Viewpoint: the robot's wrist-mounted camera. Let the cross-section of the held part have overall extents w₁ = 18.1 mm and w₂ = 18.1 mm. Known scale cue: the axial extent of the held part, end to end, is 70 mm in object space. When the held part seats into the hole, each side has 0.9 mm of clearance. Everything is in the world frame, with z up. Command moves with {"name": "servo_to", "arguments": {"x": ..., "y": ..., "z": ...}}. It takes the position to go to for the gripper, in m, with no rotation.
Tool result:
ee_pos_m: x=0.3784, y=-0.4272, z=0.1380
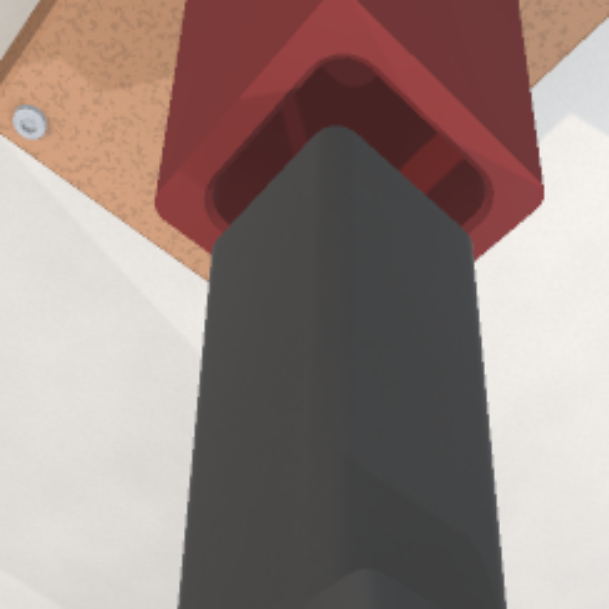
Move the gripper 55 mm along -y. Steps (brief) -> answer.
Now at x=0.3784, y=-0.4272, z=0.1380
Move by x=0.0000, y=-0.0550, z=0.0000
x: 0.3784 + 0.0000 = 0.3784
y: -0.4272 - 0.0550 = -0.4822
z: 0.1380 + 0.0000 = 0.1380
=> {"name": "servo_to", "arguments": {"x": 0.3784, "y": -0.4822, "z": 0.1380}}
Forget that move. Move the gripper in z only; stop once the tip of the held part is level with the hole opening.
{"name": "servo_to", "arguments": {"x": 0.3784, "y": -0.4272, "z": 0.1323}}
